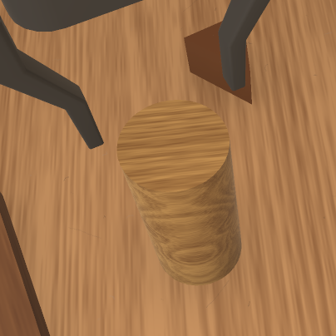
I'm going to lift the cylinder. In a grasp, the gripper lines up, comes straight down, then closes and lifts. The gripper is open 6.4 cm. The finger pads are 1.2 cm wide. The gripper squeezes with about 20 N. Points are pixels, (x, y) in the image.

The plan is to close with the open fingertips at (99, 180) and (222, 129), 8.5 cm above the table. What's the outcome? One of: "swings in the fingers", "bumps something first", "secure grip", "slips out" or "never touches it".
secure grip
